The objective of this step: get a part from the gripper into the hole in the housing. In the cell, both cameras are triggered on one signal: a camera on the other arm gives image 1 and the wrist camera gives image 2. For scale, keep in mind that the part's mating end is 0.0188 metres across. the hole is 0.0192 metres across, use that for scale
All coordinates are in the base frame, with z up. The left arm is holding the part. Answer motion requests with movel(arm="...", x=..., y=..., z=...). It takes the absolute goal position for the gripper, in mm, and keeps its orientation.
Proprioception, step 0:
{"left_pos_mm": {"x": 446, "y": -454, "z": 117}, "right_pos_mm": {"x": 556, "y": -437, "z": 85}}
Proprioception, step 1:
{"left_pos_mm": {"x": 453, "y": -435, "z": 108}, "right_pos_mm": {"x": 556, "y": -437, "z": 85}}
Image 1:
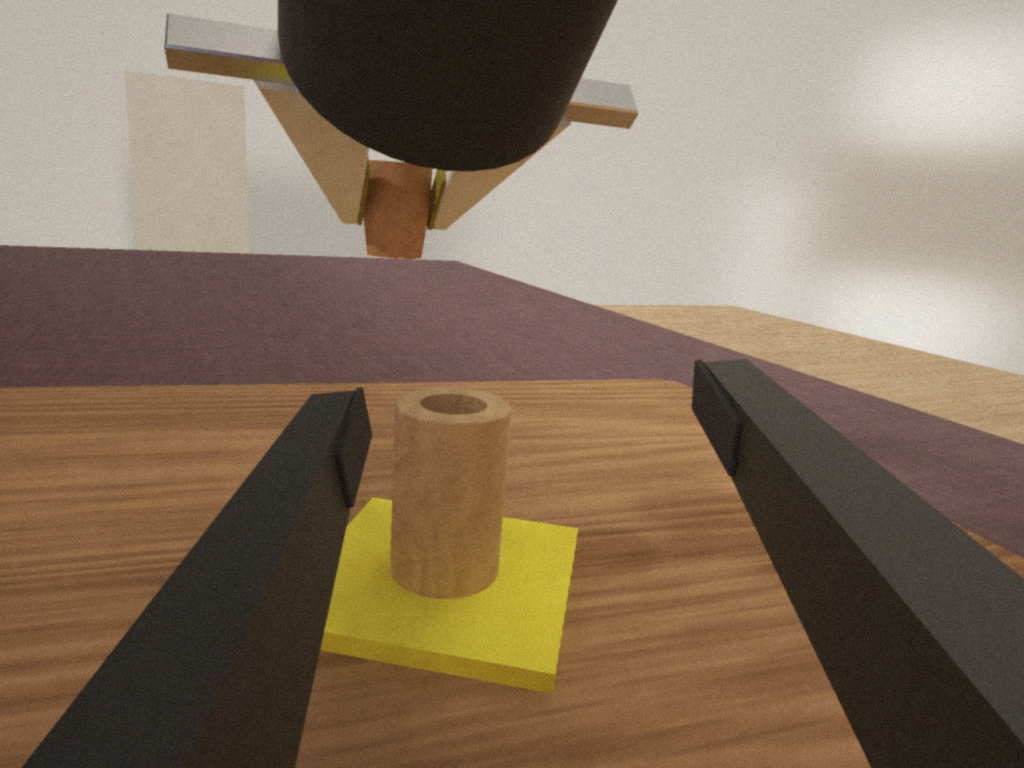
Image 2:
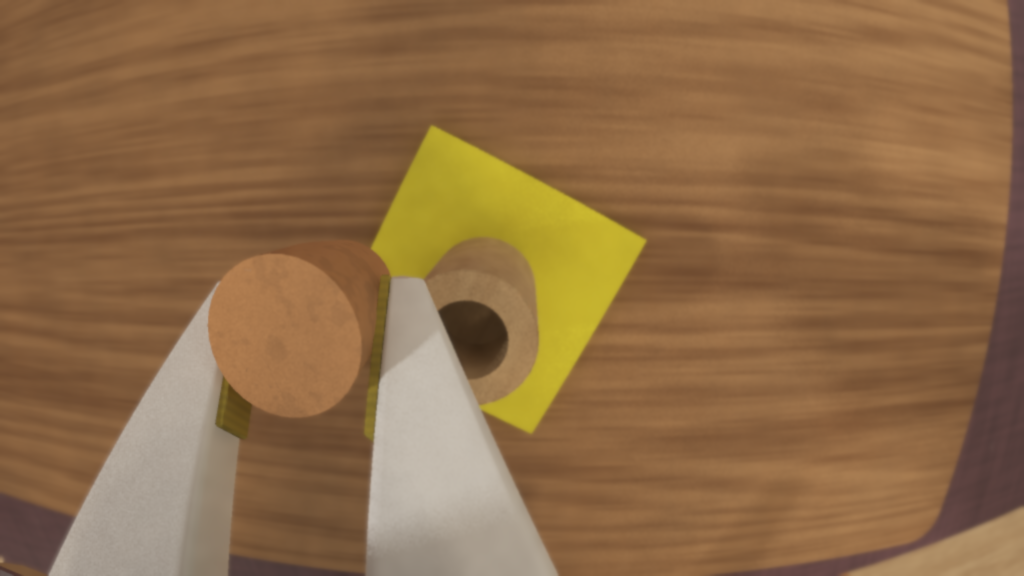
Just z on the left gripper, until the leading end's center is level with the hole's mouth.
movel(arm="left", x=453, y=-435, z=69)
